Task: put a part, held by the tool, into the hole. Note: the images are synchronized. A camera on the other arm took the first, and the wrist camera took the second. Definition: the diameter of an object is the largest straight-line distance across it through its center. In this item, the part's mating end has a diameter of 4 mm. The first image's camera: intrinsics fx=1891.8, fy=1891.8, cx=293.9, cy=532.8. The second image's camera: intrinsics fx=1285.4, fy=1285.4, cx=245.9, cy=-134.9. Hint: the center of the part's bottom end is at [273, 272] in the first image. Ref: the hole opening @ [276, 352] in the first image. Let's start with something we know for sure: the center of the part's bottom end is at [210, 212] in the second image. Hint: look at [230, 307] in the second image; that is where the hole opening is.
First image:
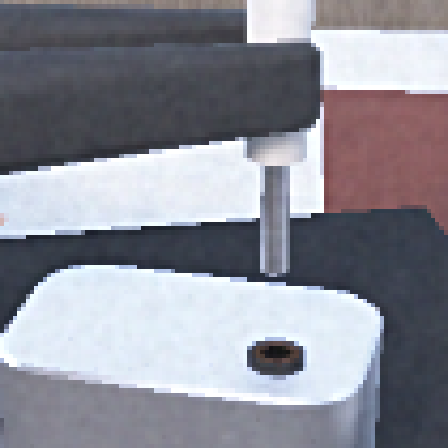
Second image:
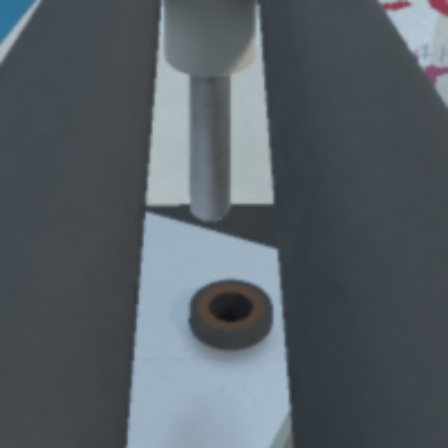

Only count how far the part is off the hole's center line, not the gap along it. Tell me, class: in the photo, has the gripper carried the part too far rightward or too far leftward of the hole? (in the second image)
It has carried it too far leftward.
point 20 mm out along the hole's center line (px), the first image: [280, 226]
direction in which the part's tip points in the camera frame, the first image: [-0.03, 0.84, 0.55]
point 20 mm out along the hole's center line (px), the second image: [232, 141]
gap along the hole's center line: 12 mm
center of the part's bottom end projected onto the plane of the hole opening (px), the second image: [210, 309]
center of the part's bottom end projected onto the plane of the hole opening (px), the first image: [271, 346]
